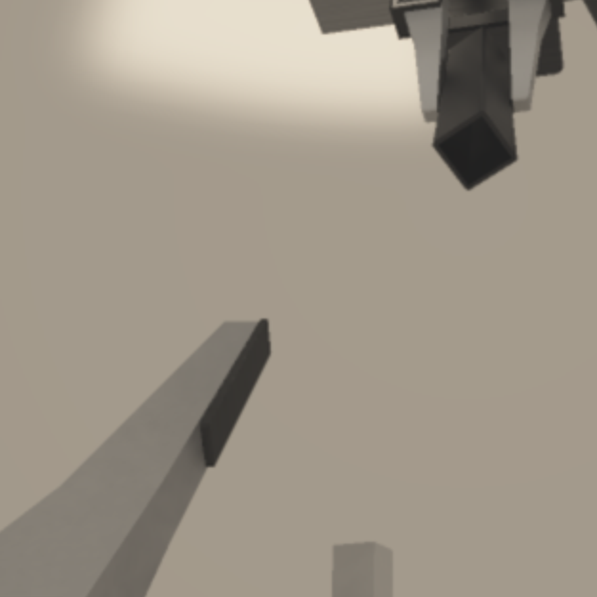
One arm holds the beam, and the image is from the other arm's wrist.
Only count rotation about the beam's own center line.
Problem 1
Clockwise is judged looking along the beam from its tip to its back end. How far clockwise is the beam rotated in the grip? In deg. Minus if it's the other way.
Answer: -26.2
